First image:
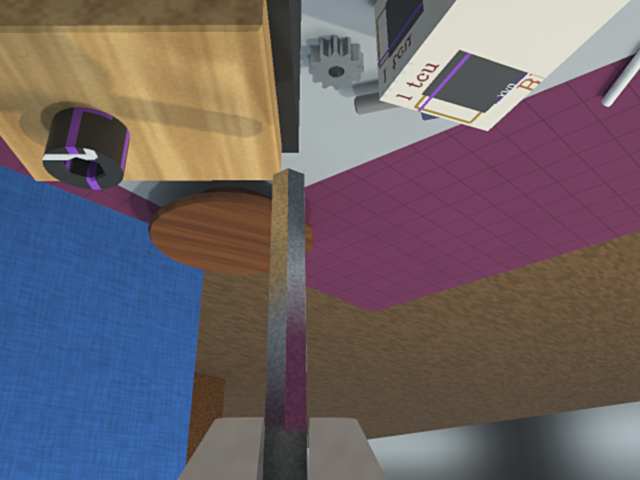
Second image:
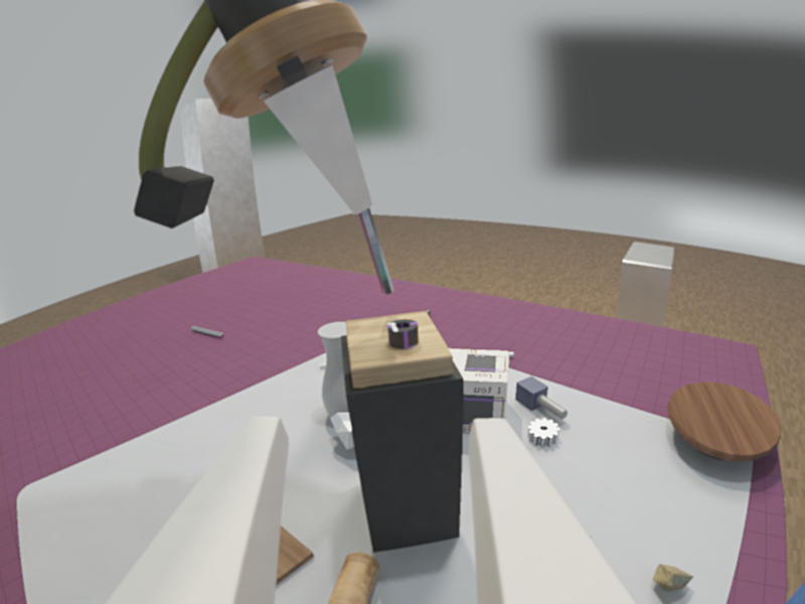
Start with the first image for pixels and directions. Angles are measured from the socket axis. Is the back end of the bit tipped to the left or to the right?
left
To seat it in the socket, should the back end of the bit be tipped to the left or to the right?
right
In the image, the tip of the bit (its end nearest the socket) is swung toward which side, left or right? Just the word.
right
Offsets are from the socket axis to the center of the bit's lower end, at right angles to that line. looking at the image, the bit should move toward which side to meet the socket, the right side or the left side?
the left side
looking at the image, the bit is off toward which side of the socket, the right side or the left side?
the right side
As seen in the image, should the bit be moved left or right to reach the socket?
Left
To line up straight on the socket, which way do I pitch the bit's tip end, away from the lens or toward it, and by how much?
Toward the lens, 11°
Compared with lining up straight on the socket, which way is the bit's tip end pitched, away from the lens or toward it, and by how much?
Away from the lens, 11°
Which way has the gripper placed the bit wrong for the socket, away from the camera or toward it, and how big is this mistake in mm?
Toward the camera, 10.3 mm.
